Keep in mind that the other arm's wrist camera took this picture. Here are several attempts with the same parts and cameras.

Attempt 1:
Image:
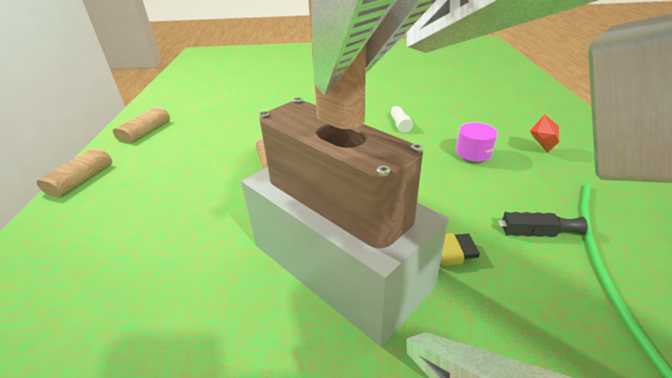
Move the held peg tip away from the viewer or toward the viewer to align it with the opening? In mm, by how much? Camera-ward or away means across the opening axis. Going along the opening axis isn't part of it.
0.0 mm
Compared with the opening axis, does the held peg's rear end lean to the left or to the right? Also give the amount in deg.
0°
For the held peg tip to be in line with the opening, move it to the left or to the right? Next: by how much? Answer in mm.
0.0 mm
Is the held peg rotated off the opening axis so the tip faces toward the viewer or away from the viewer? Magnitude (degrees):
0°
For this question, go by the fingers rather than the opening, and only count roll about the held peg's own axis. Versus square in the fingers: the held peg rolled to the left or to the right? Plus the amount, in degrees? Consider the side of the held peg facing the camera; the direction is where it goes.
0°
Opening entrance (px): [341, 135]
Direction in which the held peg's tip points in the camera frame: [0.03, 0.80, 0.60]

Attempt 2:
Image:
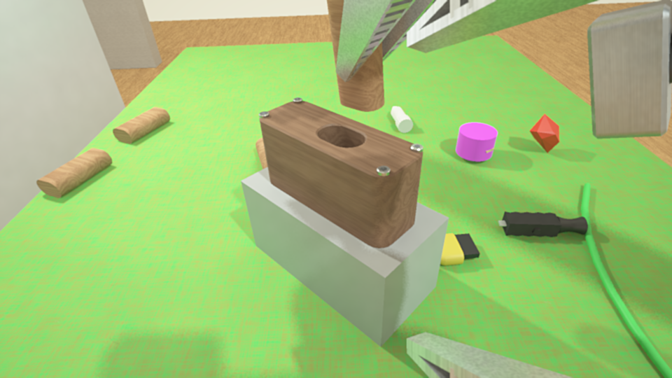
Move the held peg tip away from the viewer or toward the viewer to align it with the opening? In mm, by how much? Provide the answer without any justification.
Toward, 29.8 mm
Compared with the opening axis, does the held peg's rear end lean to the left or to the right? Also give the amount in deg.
Left, 5°
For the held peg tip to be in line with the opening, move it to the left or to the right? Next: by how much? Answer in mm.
Left, 13.3 mm
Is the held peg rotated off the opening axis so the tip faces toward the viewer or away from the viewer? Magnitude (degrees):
Away, 5°
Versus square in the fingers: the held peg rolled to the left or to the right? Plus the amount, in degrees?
0°
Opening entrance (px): [341, 135]
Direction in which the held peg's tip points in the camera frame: [0.12, 0.74, 0.66]

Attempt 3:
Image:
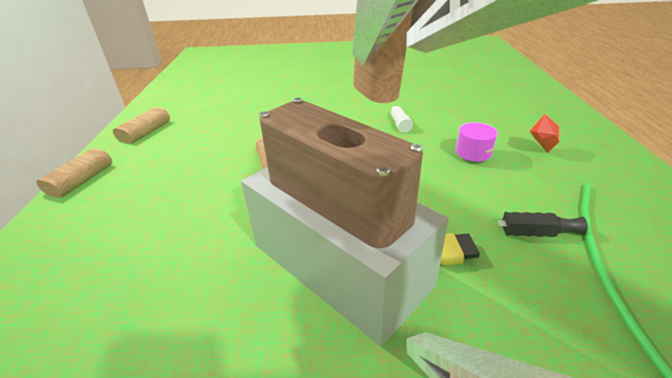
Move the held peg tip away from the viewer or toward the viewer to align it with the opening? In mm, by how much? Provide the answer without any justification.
Toward, 7.2 mm
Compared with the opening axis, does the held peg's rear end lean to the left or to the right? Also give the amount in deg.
Right, 4°
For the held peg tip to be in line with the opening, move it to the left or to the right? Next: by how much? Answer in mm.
Left, 20.5 mm
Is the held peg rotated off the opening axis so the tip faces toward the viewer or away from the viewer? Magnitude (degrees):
Away, 7°
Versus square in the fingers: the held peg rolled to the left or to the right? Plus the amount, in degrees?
Left, 15°
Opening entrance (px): [341, 135]
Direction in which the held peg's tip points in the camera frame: [-0.03, 0.72, 0.69]
